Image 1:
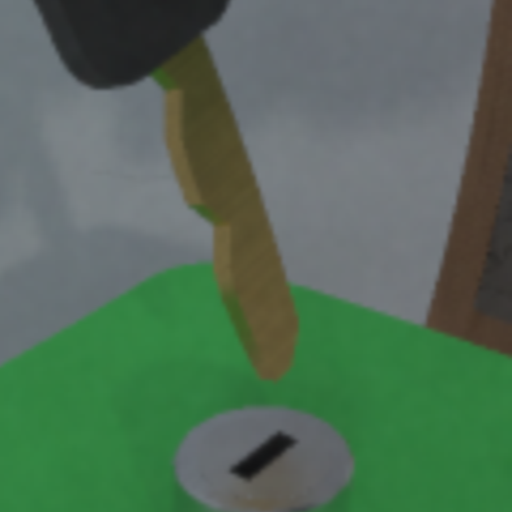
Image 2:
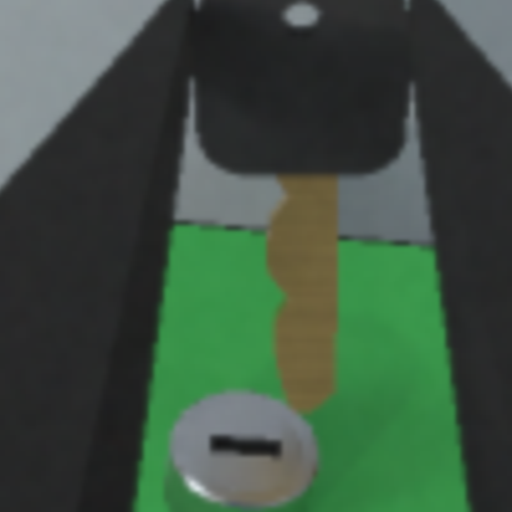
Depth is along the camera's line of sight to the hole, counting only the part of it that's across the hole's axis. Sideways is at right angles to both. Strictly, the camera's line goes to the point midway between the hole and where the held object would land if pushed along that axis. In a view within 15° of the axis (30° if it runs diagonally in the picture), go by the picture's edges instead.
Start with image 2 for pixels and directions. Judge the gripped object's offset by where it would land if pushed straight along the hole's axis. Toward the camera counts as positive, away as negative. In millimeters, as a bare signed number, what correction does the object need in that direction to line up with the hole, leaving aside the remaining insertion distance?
4.6

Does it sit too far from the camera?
Yes.

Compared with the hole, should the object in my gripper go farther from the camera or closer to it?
It should go closer to the camera.

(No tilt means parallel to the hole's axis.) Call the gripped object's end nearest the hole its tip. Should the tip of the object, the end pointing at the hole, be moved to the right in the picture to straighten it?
No

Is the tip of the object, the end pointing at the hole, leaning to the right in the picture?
Yes

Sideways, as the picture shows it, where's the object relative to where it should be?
Too far right

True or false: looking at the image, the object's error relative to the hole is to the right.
True

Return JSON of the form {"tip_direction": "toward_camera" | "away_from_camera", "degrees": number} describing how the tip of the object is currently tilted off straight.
{"tip_direction": "toward_camera", "degrees": 13}

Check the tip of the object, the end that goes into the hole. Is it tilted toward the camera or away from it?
Toward the camera

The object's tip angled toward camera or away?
toward
